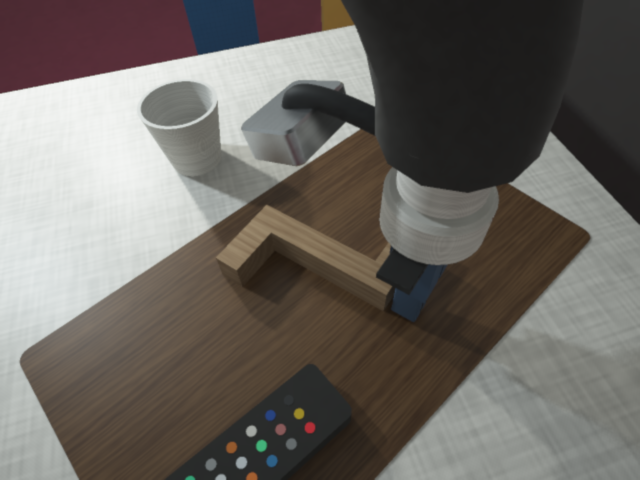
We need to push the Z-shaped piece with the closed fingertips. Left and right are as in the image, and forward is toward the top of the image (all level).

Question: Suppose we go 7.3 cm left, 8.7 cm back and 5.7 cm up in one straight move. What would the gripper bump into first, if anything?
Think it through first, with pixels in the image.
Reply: Path of the gripper's tip: (408, 306) to (318, 391)
Height above the table: 0.7 cm to 6.4 cm
Nothing is in the way.
Answer: Nothing
